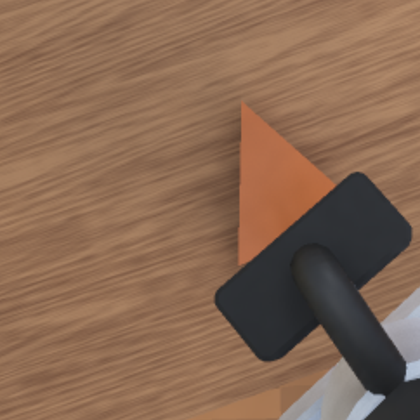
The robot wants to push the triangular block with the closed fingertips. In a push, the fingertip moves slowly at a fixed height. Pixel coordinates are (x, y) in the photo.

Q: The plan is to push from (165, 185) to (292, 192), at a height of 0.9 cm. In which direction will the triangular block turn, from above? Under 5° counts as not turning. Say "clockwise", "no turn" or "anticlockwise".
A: no turn
